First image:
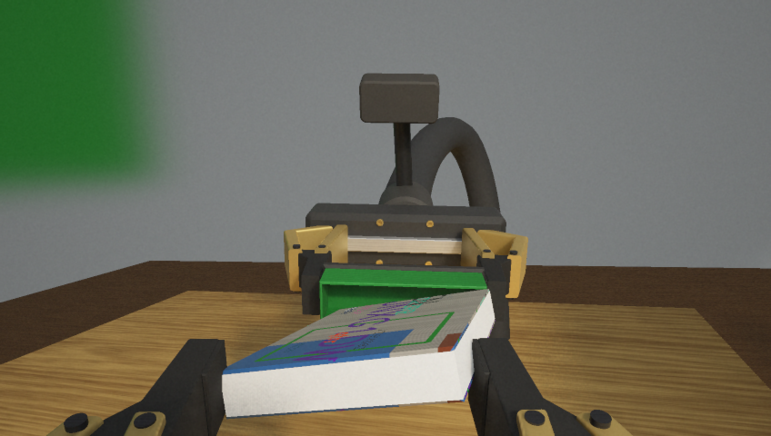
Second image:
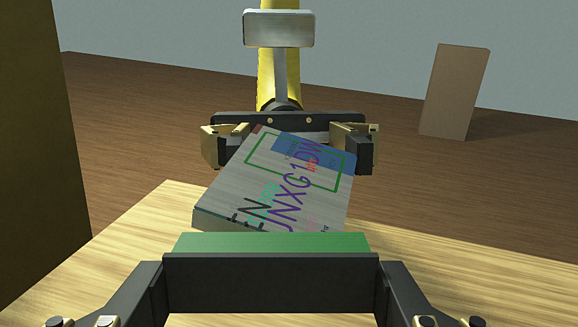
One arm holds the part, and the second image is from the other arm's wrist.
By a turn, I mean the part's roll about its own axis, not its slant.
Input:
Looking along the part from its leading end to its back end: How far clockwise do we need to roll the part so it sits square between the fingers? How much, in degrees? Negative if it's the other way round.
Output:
-11
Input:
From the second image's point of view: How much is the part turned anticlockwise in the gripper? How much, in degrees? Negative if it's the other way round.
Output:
-11
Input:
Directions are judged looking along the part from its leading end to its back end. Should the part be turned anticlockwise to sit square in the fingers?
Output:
yes
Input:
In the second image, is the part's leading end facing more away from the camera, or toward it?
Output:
toward
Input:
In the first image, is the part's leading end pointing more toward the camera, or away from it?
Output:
away
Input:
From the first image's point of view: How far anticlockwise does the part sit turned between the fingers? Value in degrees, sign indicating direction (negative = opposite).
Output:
11
